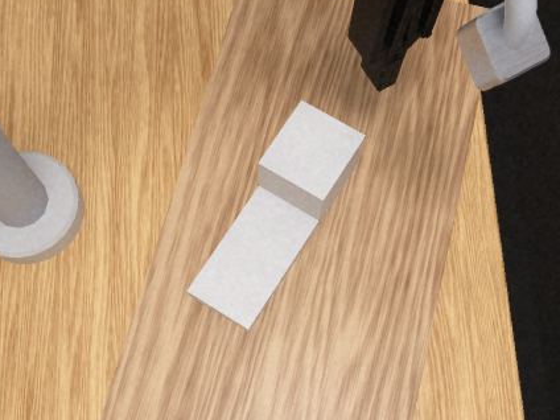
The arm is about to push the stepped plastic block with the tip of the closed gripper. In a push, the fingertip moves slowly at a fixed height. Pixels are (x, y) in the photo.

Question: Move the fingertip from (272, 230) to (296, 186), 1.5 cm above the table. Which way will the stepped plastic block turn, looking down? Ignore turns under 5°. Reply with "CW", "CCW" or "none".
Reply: none
